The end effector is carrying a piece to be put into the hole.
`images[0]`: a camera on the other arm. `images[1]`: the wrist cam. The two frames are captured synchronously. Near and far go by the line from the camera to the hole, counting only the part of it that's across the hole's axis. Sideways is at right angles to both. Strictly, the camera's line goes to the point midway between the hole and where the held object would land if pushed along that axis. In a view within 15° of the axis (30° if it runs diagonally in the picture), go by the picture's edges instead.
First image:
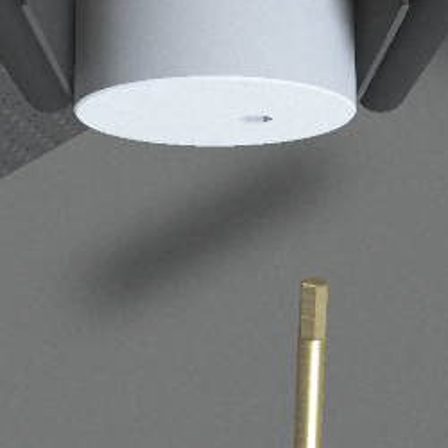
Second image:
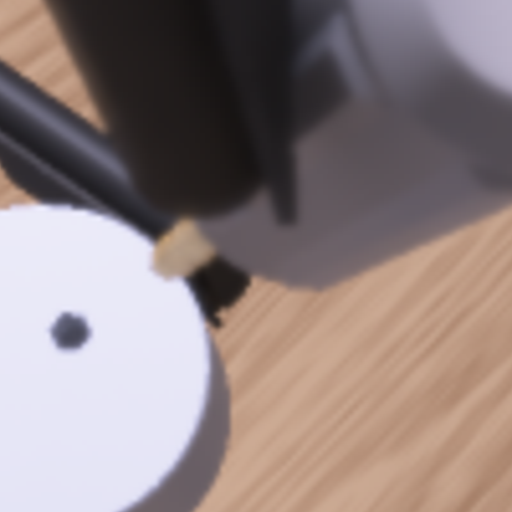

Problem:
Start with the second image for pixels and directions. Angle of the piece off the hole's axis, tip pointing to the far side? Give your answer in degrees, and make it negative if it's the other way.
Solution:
+18
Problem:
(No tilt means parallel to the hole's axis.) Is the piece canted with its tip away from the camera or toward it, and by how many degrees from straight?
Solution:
Tip away from the camera, 18°
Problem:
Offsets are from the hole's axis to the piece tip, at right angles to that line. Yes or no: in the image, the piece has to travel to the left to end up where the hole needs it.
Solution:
Yes
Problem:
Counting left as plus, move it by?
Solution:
14 mm
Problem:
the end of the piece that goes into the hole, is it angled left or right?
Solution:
left
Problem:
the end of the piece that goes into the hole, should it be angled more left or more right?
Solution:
right
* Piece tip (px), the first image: (313, 281)
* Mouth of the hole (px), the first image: (255, 119)
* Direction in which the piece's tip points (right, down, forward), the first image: [0.00, -0.96, -0.28]
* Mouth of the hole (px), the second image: (70, 332)
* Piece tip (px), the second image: (169, 261)
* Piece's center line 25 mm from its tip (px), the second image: (199, 238)
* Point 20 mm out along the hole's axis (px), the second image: (37, 283)
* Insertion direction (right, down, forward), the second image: [-0.03, 0.16, 0.99]
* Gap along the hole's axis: 25 mm
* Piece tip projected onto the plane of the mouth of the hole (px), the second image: (198, 324)
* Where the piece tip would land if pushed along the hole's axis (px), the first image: (312, 135)
